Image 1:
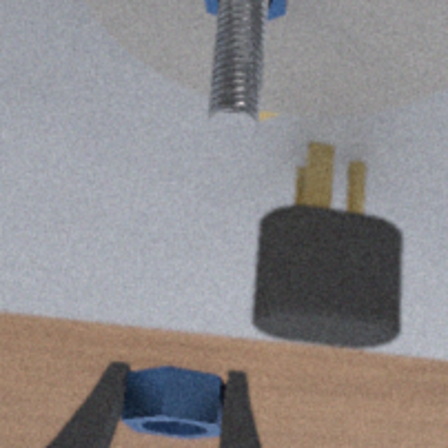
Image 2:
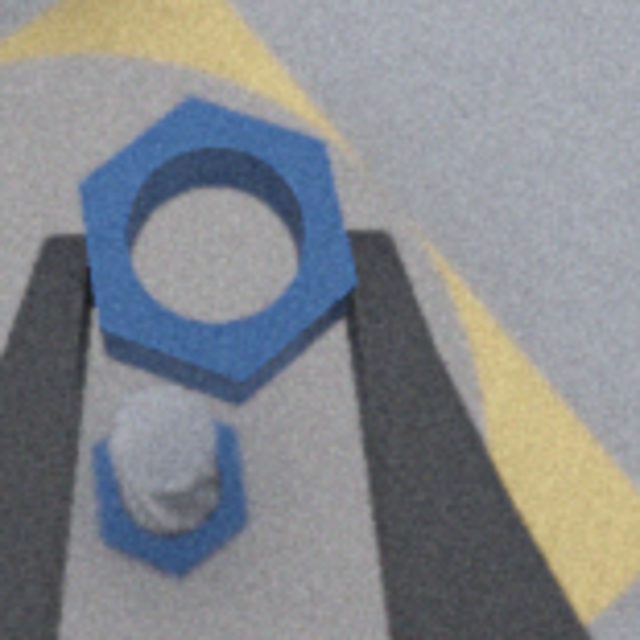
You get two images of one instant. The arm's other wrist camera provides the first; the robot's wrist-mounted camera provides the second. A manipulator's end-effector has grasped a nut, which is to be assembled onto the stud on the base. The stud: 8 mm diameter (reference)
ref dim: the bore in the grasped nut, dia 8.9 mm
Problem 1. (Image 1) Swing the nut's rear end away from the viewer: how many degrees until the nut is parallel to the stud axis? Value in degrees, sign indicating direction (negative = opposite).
0
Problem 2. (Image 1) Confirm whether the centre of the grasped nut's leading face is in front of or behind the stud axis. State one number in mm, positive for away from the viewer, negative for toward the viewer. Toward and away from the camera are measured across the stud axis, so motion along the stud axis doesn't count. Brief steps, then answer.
Leading end at (179,379), stud at (232,126)
Gap along the axis ≈ 39.0 mm
Pushed straight on, it lands at (205,130)
Its miss has a component of 7.3 px away from the viewer
Scale that way ≈ 3.53 px/mm
Offset = 7.3 / 3.53 = 2.1 mm
So: 2.1
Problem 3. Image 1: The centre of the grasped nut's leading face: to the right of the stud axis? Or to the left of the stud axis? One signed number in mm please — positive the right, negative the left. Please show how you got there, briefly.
Leading end at (179,379), stud at (232,126)
Gap along the axis ≈ 39.0 mm
Pushed straight on, it lands at (205,130)
Its miss has a component of 26.6 px to the left
Scale that way ≈ 6.75 px/mm
Offset = 26.6 / 6.75 = 3.9 mm
So: -3.9
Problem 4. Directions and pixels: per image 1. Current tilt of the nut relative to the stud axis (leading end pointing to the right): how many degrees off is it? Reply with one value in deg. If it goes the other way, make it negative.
1
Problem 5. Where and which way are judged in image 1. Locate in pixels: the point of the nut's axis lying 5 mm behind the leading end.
(175,415)
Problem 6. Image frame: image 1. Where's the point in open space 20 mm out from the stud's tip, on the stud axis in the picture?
(221,249)
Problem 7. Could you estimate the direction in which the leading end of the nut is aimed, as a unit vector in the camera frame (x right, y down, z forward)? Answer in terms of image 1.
[0.06, -0.95, 0.30]
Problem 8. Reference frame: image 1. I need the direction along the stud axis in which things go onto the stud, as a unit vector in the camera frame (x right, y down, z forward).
[0.05, -0.95, 0.30]
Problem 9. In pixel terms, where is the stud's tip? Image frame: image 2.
(161,434)
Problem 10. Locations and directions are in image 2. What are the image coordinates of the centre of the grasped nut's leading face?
(214,268)
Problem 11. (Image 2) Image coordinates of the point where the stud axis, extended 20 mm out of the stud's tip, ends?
(151,378)
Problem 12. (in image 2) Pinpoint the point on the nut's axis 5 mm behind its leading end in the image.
(215,242)
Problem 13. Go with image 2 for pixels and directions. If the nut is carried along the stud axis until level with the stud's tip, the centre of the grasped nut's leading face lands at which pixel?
(216,408)
